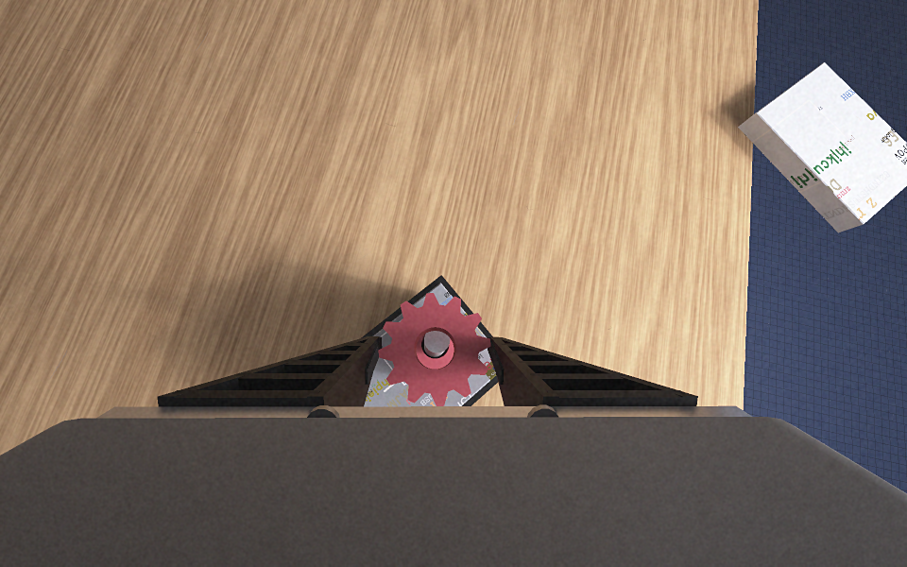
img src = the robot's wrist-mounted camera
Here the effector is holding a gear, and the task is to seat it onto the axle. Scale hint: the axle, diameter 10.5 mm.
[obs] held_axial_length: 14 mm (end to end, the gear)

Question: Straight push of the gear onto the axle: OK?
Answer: No. Move the gear 1 mm to the right and 5 mm toward the top of the picture. Then push it straight on.
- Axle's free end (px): (437,339)
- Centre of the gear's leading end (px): (435,349)
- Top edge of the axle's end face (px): (437,326)
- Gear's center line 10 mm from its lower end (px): (435,348)
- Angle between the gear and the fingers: 22°
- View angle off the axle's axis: 5°
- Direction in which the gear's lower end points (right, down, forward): [-0.04, 0.20, 0.98]
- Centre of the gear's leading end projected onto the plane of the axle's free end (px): (433,353)
